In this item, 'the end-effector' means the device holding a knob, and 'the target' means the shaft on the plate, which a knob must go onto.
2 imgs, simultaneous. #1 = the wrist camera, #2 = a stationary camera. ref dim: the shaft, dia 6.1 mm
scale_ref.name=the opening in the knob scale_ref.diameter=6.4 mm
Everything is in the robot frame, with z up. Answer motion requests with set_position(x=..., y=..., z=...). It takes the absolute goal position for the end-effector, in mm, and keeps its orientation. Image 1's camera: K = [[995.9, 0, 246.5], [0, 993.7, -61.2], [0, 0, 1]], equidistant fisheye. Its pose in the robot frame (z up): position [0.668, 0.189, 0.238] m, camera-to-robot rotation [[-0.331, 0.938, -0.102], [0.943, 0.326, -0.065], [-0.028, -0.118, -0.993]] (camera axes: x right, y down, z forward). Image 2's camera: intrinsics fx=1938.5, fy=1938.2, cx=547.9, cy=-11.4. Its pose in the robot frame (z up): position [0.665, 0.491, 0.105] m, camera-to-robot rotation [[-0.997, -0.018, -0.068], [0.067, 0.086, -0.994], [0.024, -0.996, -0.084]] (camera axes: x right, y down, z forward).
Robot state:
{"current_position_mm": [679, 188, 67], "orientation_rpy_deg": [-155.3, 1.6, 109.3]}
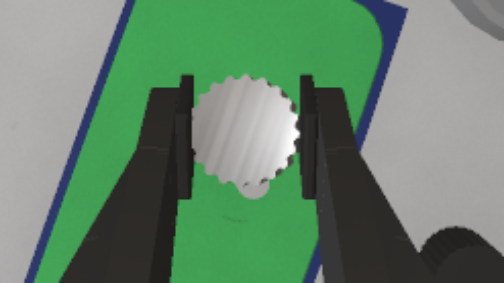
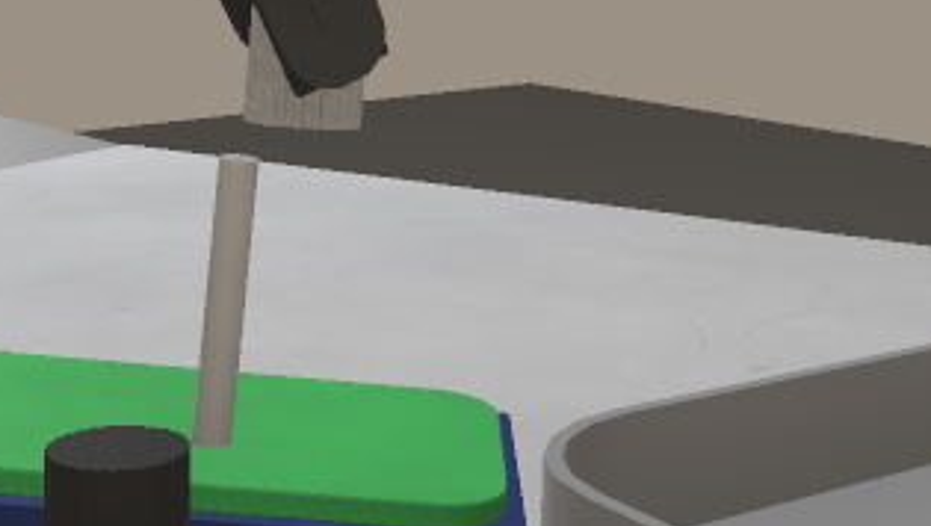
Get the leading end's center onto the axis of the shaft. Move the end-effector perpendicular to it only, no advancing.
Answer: set_position(x=688, y=191, z=68)
